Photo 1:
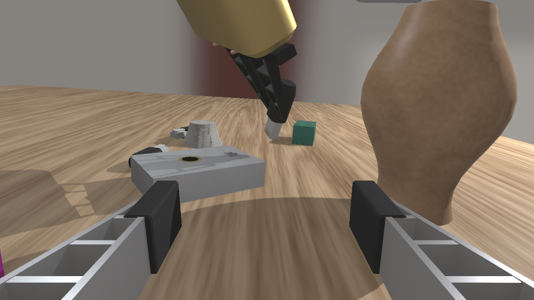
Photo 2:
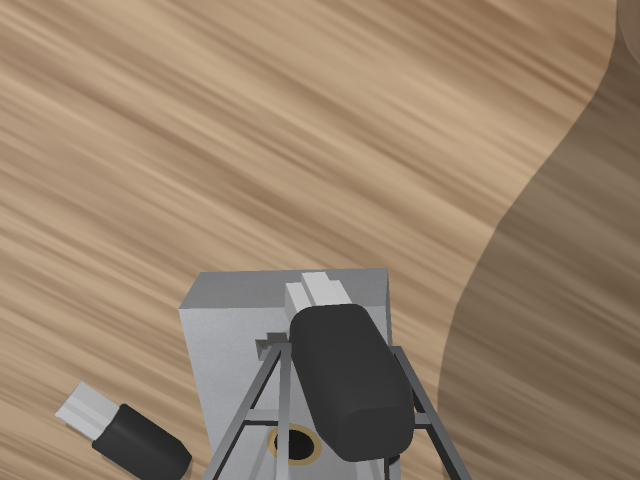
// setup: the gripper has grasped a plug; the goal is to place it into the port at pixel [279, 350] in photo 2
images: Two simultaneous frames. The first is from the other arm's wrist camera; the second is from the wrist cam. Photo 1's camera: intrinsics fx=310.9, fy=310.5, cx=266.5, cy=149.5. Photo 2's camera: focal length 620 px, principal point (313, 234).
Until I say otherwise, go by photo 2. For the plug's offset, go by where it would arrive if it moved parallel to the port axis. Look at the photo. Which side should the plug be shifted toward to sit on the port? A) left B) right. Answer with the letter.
A
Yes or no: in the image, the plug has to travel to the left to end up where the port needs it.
Yes
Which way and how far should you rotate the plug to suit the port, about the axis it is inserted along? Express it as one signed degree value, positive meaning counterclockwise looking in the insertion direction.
+9°
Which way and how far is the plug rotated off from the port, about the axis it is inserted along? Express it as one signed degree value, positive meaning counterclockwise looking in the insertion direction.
-9°
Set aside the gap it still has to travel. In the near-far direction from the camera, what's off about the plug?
It's too near the camera.
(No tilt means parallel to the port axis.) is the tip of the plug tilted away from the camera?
yes
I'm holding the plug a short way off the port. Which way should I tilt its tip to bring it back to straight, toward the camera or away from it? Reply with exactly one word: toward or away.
toward
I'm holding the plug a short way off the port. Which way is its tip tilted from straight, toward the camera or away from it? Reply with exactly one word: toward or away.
away
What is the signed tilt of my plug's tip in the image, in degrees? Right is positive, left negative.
-19°
